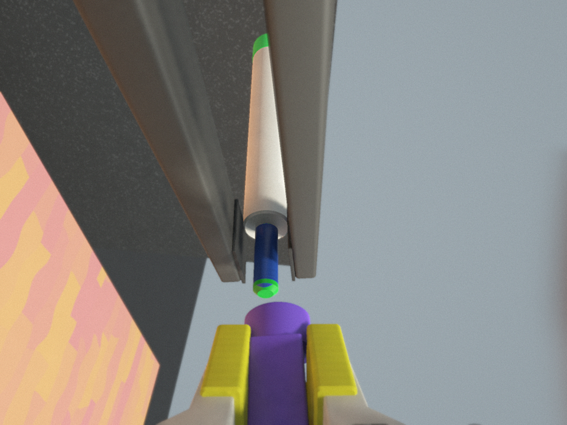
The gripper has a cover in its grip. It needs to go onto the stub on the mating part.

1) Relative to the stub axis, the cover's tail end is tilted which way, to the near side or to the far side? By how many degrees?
3.9 degrees to the near side
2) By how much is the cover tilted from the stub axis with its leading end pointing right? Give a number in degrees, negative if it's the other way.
-1.3
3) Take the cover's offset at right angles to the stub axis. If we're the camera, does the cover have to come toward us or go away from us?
away from us
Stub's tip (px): (265, 294)
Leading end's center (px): (277, 319)
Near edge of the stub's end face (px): (265, 289)
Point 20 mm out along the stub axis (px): (264, 373)
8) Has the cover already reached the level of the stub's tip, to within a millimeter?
No
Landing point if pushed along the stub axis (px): (277, 286)
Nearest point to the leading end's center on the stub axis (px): (264, 327)
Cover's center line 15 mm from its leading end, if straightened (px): (277, 384)
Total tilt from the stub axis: 4.1 degrees
